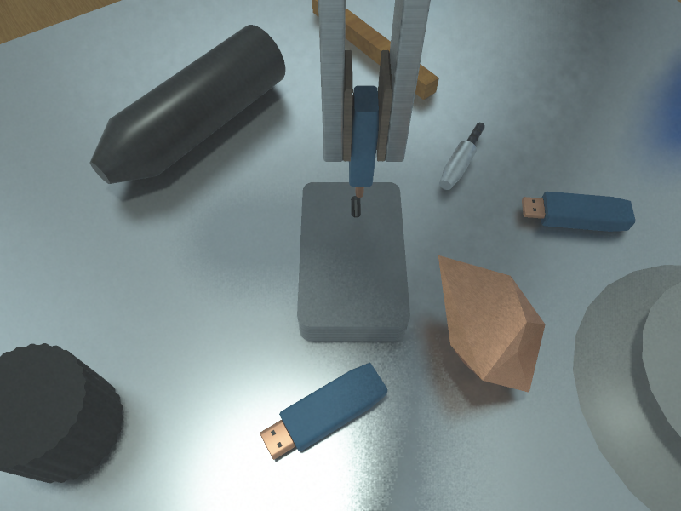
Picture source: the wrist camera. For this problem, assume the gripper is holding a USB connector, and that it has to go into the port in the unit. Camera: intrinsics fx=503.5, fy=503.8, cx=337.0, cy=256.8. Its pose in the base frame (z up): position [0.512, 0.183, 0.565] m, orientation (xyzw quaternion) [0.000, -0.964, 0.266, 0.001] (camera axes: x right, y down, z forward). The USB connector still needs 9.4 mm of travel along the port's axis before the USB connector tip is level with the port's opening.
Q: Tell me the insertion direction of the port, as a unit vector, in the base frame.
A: [0.00, 0.00, -1.00]
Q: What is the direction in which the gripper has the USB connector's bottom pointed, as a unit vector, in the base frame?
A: [0.01, -0.01, -1.00]
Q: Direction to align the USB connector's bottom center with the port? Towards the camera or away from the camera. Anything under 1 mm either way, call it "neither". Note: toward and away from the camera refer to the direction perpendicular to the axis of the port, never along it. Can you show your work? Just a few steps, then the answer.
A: Bottom at [359, 187], port at [355, 206]
Gap along the axis ≈ 9.4 mm
Pushed straight in, it lands at [358, 205]
Its miss has a component of 1.2 px away from the camera
Scale that way ≈ 2.41 px/mm
Offset = 1.2 / 2.41 = 0.5 mm
Answer: neither
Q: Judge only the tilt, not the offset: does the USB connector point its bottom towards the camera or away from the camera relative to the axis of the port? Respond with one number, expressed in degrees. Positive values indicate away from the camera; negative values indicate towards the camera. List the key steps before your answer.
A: If it were straight, the USB connector would be seen about 39° from end-on
It's seen about 39° from end-on
Its top leans 39 - 39 = 0°
Answer: 0
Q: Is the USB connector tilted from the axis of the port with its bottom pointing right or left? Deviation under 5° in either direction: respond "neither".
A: neither
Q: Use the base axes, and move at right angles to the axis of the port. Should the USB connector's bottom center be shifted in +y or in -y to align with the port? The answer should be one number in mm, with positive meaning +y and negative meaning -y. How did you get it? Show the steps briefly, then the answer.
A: Move right ≈ -0.8 mm, along [-1.00, 0.07, 0.00]
Move away from the camera ≈ -0.5 mm, along [-0.07, -1.00, 0.00]
y: -0.8 × 0.07 + -0.5 × -1.0 = 0.4 mm
Answer: 0.4
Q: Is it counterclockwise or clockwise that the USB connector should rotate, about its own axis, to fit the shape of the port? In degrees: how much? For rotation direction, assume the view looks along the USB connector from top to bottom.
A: 0°
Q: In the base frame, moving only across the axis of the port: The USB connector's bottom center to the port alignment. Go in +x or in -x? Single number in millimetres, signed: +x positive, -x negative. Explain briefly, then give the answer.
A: Move right ≈ -0.8 mm, along [-1.00, 0.07, 0.00]
Move away from the camera ≈ -0.5 mm, along [-0.07, -1.00, 0.00]
x: -0.8 × -1.0 + -0.5 × -0.07 = 0.8 mm
Answer: 0.8
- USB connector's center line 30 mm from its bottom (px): [364, 117]
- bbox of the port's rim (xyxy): [350, 195, 360, 217]
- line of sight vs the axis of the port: 37°
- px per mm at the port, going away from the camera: 2.4
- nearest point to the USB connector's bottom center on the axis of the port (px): [356, 188]
